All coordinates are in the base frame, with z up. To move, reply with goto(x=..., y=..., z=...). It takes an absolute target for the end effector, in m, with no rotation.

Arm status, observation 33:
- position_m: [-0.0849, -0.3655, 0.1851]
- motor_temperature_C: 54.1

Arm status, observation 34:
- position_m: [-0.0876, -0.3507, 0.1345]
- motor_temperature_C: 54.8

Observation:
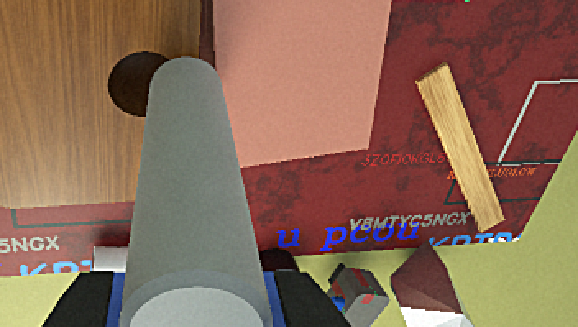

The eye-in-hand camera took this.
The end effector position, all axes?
[-0.0876, -0.3507, 0.1345]
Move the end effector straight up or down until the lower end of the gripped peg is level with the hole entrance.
goto(x=-0.0876, y=-0.3507, z=0.1307)
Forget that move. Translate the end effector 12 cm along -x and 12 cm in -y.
goto(x=-0.2076, y=-0.4707, z=0.1345)
